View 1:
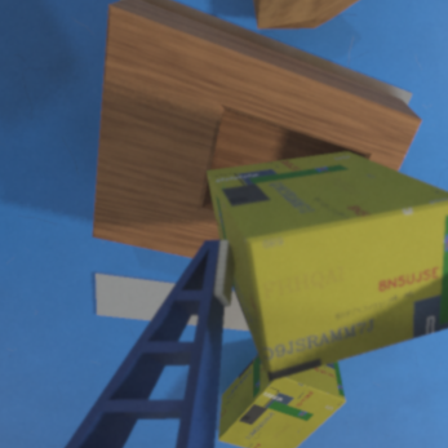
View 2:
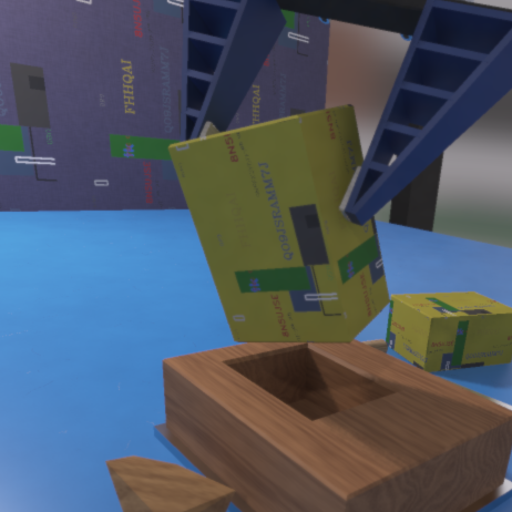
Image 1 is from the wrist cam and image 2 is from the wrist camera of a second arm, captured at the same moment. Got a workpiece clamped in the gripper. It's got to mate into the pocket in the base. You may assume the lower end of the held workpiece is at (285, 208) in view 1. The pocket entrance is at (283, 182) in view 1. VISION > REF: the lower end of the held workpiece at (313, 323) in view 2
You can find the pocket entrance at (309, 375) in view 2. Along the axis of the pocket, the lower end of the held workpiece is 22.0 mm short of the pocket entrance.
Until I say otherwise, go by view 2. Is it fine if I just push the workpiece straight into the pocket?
No. Tilt the workpiece's back end 17° to the right and 3° further from the camera, pivoting on its leading end. Roll it 21° clockwise, as seen from its back end. Then push it straight in.
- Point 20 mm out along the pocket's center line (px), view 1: (285, 205)
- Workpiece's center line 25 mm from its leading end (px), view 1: (306, 229)
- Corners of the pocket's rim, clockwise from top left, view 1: (223, 109), (366, 155), (330, 241), (201, 209)
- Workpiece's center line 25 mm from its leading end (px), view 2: (296, 260)
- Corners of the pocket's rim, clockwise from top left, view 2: (226, 361), (307, 344), (397, 389), (312, 418)
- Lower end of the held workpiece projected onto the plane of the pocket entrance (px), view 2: (310, 375)
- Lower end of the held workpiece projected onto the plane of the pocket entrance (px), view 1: (283, 183)
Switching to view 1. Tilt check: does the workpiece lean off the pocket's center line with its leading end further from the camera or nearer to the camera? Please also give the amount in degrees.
11° further
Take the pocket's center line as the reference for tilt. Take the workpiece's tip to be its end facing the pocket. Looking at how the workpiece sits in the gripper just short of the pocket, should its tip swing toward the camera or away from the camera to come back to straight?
Its tip should swing 11° toward the camera.
